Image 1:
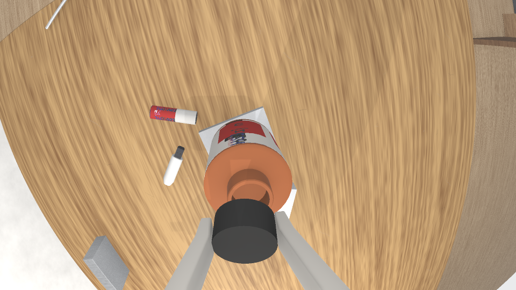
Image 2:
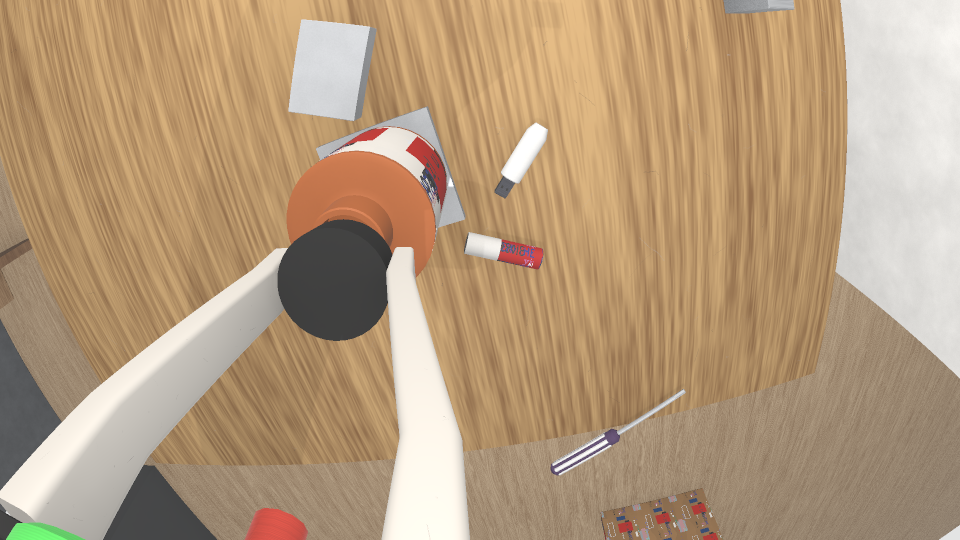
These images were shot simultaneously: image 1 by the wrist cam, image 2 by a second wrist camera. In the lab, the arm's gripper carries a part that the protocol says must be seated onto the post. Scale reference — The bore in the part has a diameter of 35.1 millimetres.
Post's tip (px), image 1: (250, 200)
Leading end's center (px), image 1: (244, 219)
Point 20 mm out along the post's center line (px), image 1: (253, 216)
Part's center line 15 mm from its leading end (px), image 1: (244, 238)
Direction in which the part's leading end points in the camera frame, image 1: [-0.03, -0.52, 0.85]
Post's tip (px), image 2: (346, 246)
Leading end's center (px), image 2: (344, 270)
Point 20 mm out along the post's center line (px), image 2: (332, 266)
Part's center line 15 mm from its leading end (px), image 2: (336, 281)
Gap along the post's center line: 23.0 mm
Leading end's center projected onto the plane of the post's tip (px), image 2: (359, 246)
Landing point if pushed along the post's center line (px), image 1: (242, 200)
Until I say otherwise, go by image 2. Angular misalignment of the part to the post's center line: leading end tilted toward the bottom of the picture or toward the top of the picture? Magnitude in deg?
Down, 12 degrees
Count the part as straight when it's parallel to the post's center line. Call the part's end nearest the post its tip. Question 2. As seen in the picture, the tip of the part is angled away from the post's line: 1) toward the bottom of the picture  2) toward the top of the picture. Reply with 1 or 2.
1
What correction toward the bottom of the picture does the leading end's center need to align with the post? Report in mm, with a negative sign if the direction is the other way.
-0.2
